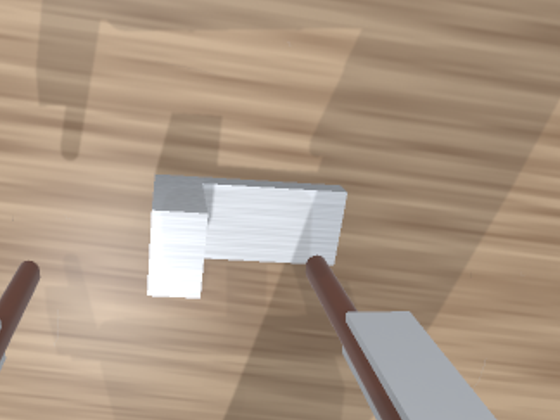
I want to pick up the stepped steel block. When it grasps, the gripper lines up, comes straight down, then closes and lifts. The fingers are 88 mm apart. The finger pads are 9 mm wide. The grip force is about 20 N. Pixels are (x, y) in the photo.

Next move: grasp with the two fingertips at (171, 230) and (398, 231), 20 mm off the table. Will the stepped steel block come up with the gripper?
No
